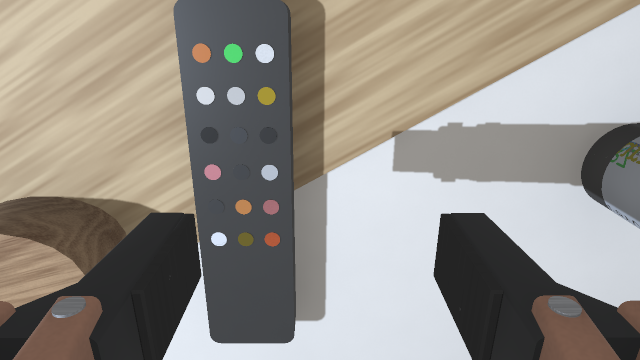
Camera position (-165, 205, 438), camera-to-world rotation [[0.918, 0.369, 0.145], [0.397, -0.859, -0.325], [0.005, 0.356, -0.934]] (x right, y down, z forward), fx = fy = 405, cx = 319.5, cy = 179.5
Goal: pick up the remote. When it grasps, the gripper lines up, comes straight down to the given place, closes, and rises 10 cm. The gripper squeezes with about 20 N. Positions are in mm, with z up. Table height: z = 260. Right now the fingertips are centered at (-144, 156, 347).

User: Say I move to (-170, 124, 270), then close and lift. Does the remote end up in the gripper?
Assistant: Yes

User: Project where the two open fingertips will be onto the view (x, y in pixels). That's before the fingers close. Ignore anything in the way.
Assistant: (170, 196) and (306, 196)
